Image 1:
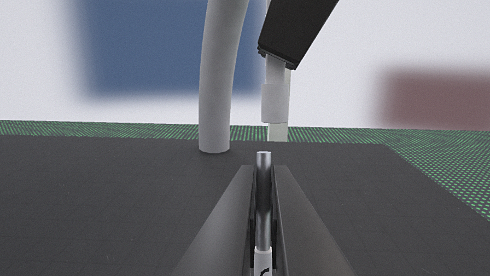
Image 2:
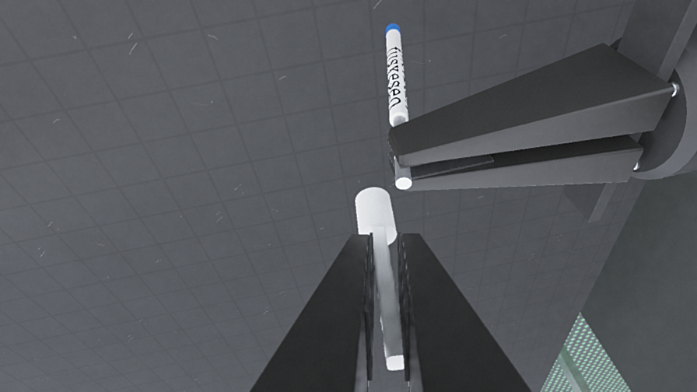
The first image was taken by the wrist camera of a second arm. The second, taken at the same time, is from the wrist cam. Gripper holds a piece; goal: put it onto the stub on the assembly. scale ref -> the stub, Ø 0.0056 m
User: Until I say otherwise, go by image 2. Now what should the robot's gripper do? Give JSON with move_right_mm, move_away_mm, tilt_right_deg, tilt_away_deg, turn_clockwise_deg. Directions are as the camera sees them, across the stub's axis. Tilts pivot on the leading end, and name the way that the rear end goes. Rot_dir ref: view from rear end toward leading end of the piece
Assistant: {"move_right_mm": 11.0, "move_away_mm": 4.4, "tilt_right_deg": -6, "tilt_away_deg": 0, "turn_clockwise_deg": 0}
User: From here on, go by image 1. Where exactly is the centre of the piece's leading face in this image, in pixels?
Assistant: [274, 121]
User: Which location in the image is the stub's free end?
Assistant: [263, 152]
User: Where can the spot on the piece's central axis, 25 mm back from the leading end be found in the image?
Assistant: [275, 61]
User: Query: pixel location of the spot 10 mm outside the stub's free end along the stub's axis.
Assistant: [264, 127]
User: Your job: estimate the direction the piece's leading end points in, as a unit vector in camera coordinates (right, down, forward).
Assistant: [0.01, 0.98, 0.20]
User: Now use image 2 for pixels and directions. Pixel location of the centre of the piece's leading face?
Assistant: [372, 199]
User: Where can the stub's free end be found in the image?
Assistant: [403, 183]
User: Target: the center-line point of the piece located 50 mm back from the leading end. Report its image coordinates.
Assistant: [393, 340]
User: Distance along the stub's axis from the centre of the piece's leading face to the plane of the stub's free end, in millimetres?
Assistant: 11.9 mm
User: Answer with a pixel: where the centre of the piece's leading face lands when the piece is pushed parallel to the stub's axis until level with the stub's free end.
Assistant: [372, 175]
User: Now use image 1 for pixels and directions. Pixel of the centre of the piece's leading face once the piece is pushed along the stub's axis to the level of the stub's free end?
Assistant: [274, 148]
